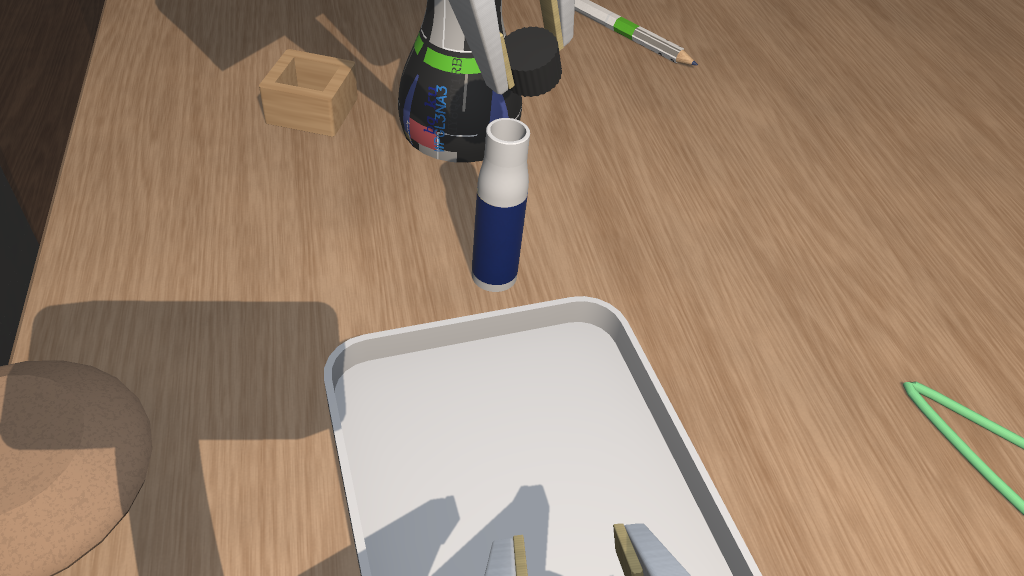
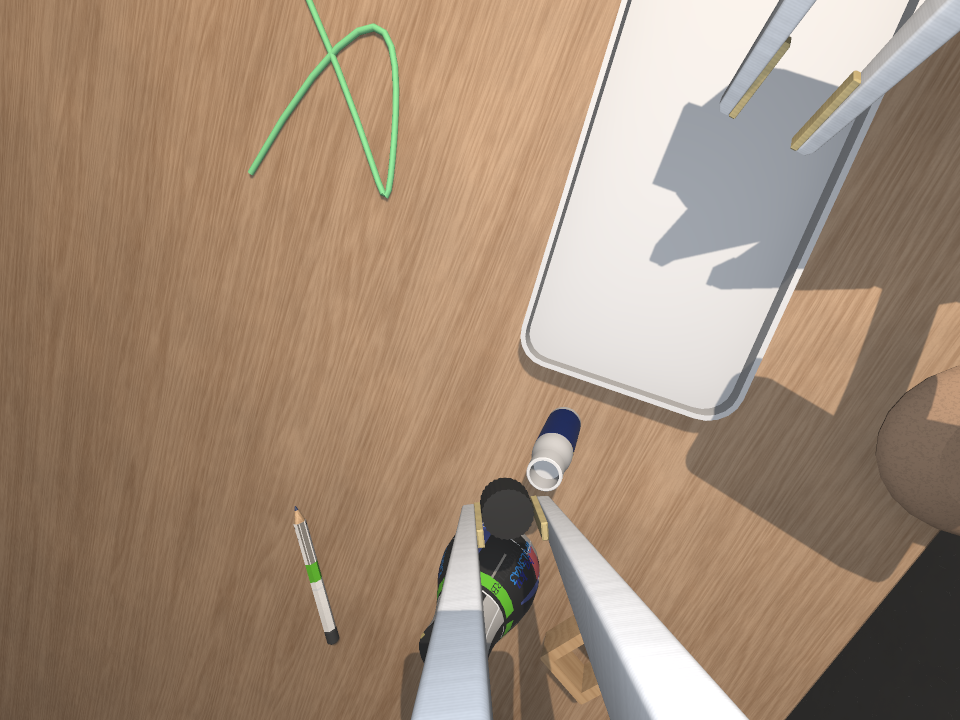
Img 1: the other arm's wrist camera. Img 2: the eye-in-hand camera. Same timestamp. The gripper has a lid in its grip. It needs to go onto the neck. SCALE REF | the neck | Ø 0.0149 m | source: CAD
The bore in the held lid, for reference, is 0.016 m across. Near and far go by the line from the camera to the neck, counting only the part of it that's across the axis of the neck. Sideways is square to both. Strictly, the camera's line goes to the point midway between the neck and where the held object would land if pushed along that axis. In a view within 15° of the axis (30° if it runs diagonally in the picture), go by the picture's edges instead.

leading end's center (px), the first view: [533, 74]
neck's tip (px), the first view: [508, 130]
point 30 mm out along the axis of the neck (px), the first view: [516, 50]
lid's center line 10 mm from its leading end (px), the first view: [528, 52]
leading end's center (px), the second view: [504, 501]
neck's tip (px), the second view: [544, 474]
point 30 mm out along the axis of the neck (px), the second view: [530, 509]
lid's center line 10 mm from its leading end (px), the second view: [507, 512]
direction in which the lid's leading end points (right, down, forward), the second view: [-0.04, -0.12, 0.99]
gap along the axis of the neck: 14 mm
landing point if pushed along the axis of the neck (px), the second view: [512, 485]
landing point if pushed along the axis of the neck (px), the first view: [529, 109]
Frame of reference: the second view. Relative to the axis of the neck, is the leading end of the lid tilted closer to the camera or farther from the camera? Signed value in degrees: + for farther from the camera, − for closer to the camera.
11
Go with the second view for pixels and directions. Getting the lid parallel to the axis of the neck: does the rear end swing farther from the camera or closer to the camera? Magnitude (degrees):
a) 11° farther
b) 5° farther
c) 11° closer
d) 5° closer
a
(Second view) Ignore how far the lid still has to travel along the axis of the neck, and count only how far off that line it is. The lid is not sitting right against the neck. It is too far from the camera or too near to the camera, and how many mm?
Too far from the camera, by 11 mm.
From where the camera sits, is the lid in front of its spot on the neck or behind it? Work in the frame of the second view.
behind
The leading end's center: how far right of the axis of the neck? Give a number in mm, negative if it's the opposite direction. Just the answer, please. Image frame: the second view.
-10
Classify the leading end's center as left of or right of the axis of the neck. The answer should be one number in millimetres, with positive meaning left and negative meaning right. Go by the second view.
10
